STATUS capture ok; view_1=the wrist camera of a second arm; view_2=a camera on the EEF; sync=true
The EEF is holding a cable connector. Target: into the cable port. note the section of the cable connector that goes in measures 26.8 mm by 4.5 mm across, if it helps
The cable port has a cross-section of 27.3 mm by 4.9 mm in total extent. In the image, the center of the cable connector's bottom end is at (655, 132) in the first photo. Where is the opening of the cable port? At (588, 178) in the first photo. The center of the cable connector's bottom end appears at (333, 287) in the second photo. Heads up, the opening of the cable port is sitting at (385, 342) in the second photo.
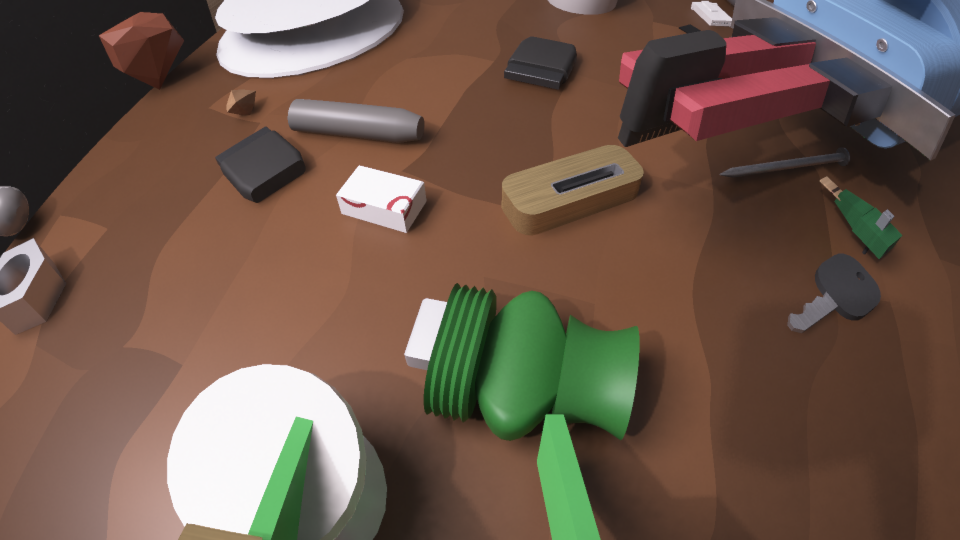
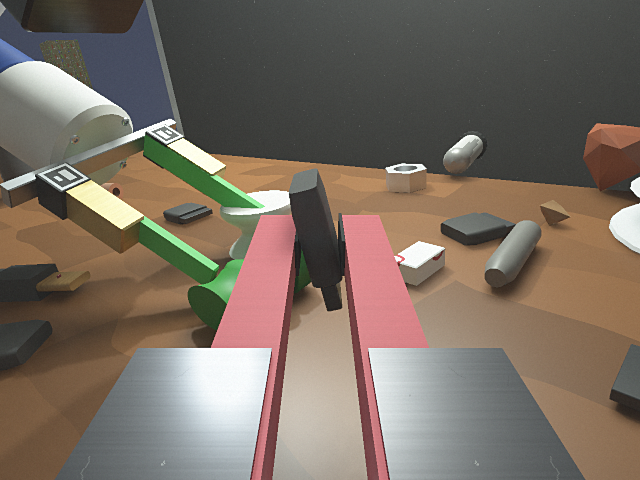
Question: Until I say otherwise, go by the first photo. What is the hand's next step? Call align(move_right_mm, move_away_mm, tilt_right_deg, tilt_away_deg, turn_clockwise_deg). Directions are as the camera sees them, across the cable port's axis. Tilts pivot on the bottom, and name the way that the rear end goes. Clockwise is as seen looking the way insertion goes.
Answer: align(-18.5, 5.1, -4, 7, 0)
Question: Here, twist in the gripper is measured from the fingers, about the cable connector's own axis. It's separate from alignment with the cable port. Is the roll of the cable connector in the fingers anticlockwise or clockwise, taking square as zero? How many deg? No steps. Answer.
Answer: 0°
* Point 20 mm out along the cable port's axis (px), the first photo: (596, 134)
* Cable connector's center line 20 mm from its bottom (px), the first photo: (673, 84)
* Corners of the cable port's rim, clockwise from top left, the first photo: (551, 184), (615, 164), (623, 172), (558, 193)
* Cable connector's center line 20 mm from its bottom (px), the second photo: (317, 228)
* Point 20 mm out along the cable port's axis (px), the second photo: (383, 294)
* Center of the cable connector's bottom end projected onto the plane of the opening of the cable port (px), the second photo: (342, 365)
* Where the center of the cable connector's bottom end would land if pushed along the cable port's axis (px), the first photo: (637, 200)
